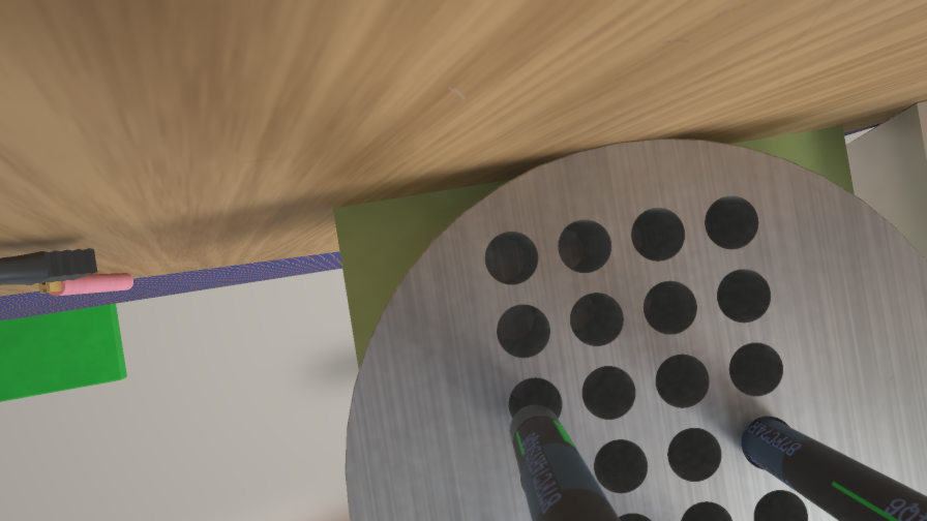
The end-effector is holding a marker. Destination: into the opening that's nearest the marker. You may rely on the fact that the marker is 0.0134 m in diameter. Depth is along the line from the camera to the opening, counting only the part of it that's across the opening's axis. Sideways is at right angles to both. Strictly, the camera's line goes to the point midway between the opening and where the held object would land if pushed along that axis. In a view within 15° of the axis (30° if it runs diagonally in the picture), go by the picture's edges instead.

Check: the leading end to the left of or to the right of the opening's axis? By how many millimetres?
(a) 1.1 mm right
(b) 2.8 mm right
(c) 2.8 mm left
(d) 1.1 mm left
c
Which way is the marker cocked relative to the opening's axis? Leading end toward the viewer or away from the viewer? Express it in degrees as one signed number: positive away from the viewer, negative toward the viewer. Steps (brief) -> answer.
Leading end at (534, 429)
30 mm back along its center line: (552, 471)
If it were straight, that would be at (552, 472)
The difference has a component of 1.6 px toward the viewer
At about 4.84 px/mm, that's 1.6 / 4.84 = 0.3 mm
Its rear end leans asin(0.3 / 30) = 1° that way, so its leading end points away from the viewer
So: 1
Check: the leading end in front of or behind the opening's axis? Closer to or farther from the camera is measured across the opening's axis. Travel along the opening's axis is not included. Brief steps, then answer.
Leading end at (534, 429), opening at (535, 404)
Gap along the axis ≈ 8.9 mm
Pushed straight in, it lands at (530, 419)
Its miss has a component of 12.1 px away from the viewer
Scale that way ≈ 3.59 px/mm
Offset = 12.1 / 3.59 = 3.4 mm
So: Behind
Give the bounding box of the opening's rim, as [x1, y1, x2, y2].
[508, 377, 562, 431]
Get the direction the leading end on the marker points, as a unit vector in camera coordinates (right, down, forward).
[0.01, 0.02, 1.00]
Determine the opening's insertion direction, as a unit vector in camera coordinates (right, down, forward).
[0.01, 0.01, 1.00]
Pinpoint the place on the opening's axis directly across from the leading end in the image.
(539, 413)
